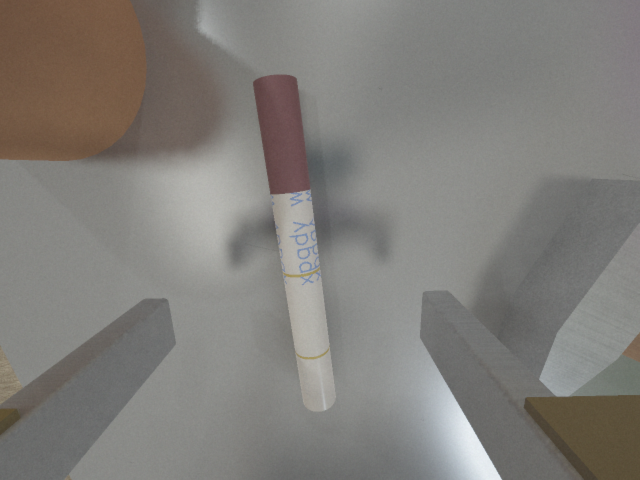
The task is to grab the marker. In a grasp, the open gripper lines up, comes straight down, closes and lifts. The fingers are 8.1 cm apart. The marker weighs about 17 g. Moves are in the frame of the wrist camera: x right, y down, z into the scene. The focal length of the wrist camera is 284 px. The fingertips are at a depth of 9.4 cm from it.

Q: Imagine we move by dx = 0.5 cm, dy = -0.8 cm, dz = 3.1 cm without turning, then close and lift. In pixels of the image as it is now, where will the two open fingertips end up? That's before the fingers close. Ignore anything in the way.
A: [222, 282] and [406, 277]

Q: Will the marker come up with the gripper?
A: Yes

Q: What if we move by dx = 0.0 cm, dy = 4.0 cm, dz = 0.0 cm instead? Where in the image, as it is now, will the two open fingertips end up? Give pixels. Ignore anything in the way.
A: [174, 439] and [419, 434]
